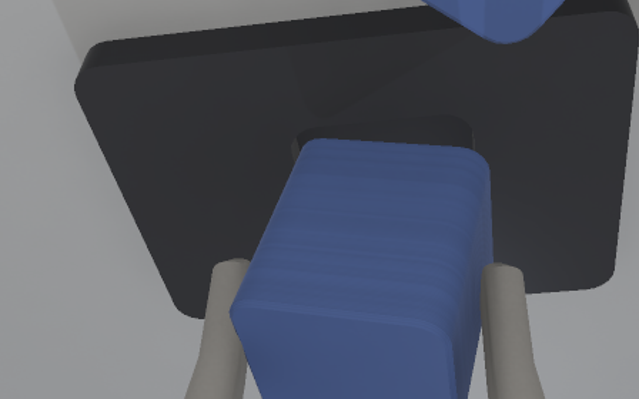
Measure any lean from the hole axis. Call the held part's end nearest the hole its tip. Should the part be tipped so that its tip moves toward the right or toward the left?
Its tip should move toward the left.
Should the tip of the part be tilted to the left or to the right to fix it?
The tip should be tilted to the left.
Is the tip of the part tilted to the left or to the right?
The tip is tilted to the right.
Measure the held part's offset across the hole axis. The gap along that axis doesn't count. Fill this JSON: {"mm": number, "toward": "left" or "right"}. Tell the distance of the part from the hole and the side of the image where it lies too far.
{"mm": 2.1, "toward": "right"}
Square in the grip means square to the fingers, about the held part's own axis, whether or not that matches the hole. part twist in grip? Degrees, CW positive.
-8°
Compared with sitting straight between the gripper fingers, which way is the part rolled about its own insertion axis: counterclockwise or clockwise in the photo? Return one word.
counterclockwise
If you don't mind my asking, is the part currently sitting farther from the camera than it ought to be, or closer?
closer
